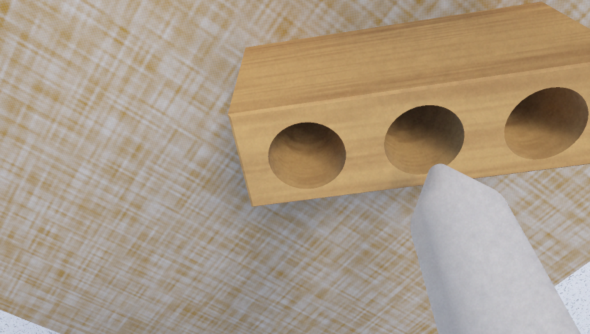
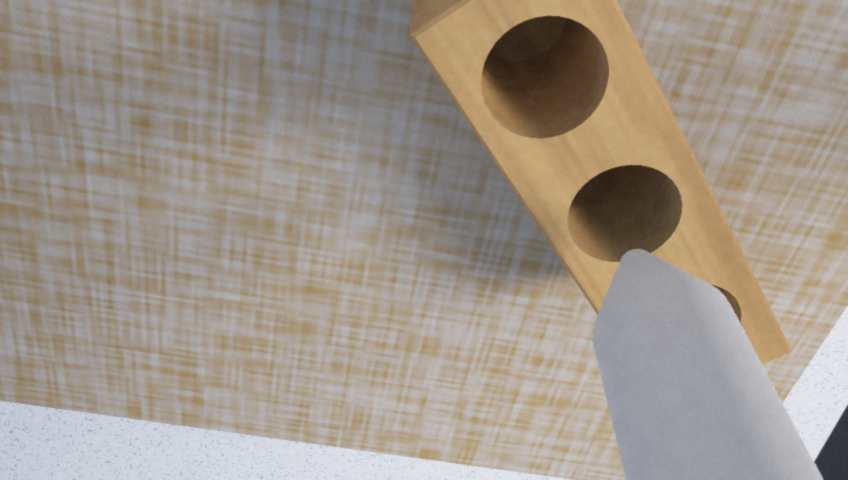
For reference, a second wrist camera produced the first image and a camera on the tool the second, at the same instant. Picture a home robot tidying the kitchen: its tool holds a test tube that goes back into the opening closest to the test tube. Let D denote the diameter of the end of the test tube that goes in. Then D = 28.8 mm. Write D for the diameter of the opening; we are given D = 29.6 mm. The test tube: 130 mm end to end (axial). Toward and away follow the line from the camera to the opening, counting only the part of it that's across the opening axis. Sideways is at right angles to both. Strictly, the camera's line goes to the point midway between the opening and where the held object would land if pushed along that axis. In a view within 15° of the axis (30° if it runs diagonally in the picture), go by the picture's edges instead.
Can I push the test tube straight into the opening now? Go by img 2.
No. Move the test tube 2.0 mm right and 1.1 mm closer to the camera. Then slide it straight in.
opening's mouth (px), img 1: (424, 141)
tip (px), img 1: (438, 172)
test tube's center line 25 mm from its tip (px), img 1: (458, 220)
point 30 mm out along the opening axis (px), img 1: (445, 187)
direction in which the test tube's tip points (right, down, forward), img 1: [0.01, -0.56, 0.83]
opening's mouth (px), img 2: (624, 215)
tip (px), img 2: (635, 261)
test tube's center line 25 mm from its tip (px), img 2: (660, 328)
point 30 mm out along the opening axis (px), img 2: (655, 283)
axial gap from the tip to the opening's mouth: 18.3 mm
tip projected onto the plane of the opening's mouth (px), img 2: (618, 221)
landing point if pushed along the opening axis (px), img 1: (426, 145)
